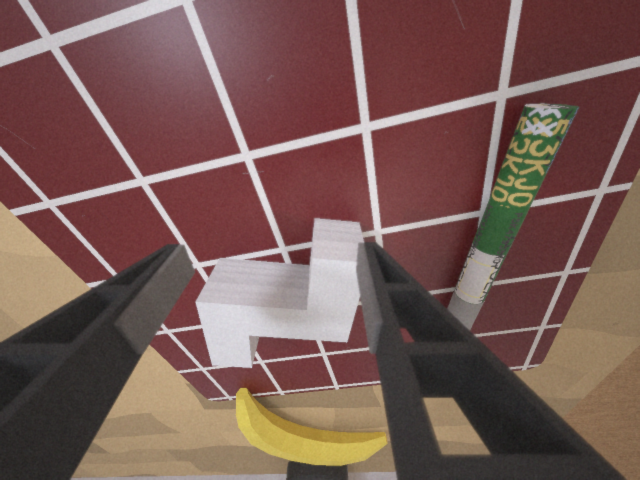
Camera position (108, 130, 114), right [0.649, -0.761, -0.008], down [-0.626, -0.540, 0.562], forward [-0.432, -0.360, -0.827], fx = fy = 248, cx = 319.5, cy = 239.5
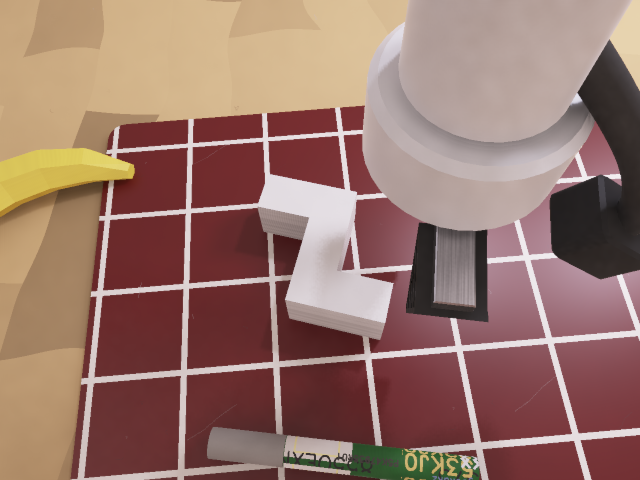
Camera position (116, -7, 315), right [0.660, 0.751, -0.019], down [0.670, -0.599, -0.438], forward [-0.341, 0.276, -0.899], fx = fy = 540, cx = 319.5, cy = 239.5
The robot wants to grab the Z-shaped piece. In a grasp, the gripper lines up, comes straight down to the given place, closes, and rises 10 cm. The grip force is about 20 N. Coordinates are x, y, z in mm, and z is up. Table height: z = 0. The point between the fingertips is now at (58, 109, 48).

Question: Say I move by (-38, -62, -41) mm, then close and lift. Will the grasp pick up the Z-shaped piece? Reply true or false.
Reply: false
